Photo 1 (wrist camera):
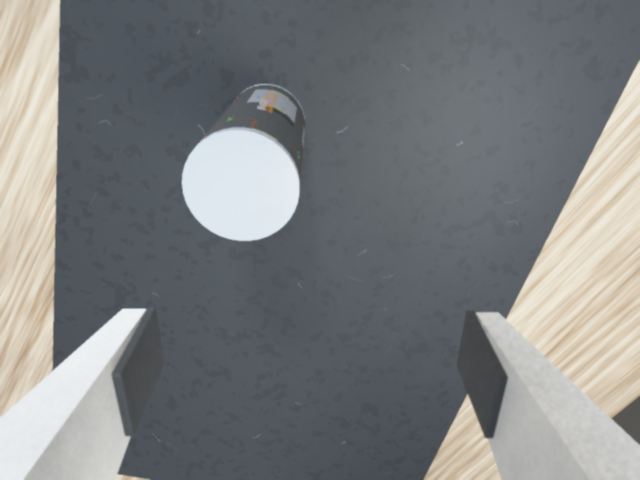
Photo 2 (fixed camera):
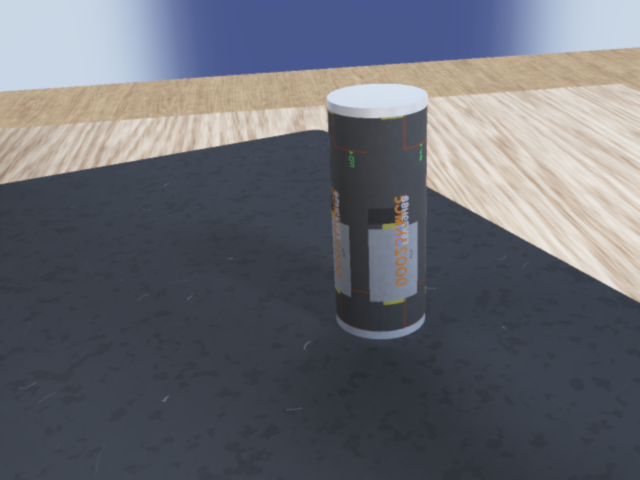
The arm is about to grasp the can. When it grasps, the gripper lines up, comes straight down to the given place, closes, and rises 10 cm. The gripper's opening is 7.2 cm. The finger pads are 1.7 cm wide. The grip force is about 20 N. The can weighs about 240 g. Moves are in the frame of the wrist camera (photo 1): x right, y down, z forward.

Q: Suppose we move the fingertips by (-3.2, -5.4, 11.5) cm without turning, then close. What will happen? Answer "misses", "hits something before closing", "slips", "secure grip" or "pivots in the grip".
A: secure grip

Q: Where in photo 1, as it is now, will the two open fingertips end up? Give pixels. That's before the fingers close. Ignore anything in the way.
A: (172, 175) and (323, 177)

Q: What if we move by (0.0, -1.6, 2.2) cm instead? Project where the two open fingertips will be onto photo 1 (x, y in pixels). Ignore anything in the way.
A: (186, 263) and (438, 266)
